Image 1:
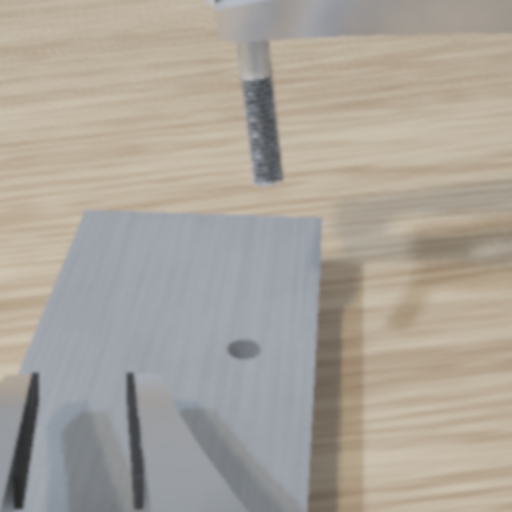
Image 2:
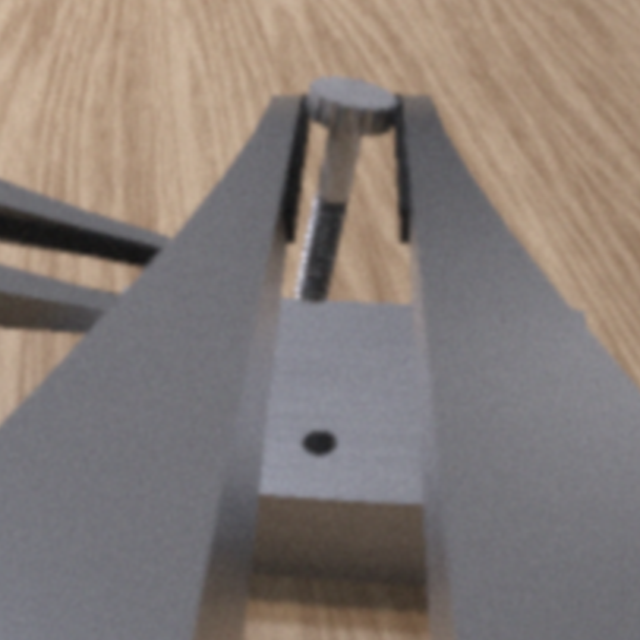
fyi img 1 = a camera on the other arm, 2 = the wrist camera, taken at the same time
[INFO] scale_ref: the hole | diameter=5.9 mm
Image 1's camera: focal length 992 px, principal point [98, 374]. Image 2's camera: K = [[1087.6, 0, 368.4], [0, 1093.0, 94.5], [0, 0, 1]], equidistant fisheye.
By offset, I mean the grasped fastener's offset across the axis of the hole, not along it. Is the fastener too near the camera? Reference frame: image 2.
Yes

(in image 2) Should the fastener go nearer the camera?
No

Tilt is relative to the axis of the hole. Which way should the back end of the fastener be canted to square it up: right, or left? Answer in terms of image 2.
It should be canted left.

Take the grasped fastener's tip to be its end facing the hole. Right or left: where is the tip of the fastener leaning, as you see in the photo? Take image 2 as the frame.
left

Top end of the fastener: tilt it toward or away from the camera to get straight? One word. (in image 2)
toward

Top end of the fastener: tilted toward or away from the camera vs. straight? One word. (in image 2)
away
